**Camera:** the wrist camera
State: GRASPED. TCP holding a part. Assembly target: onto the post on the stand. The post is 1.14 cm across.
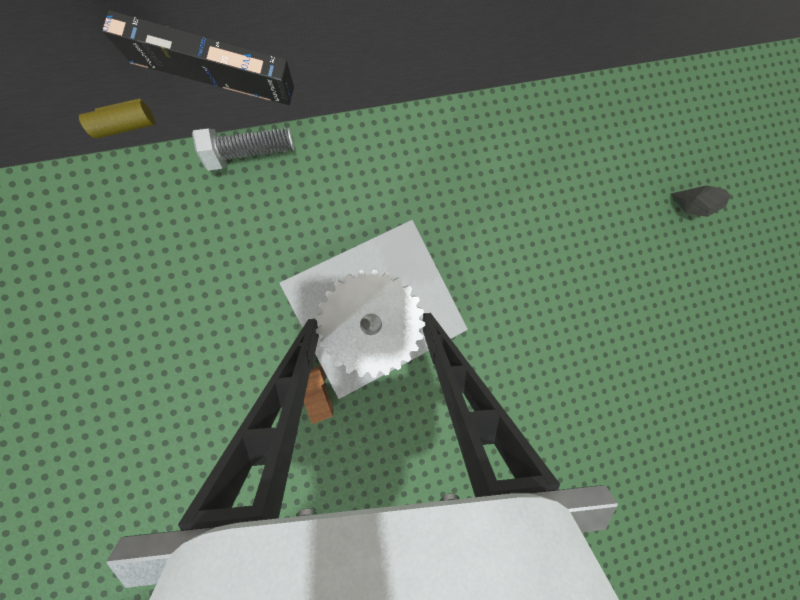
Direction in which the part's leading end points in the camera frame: [-0.10, -0.09, 0.99]
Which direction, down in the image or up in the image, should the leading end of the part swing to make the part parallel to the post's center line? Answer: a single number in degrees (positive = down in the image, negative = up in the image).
8
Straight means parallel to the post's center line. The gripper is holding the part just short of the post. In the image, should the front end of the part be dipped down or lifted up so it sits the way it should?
down
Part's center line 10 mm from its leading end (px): (371, 323)
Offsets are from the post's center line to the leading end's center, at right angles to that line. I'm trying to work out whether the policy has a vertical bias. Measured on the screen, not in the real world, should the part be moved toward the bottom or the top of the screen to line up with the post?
Bottom
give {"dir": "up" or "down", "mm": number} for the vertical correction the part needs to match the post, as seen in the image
{"dir": "down", "mm": 2.1}
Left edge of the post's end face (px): (357, 324)
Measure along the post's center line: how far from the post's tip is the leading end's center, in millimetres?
Hard to tell when looking along the axis: about 0 to 15 mm. A side view would settle it.
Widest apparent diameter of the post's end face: 13 px
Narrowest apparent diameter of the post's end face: 12 px
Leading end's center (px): (370, 321)
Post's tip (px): (364, 324)
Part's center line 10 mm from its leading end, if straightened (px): (371, 321)
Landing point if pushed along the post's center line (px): (370, 320)
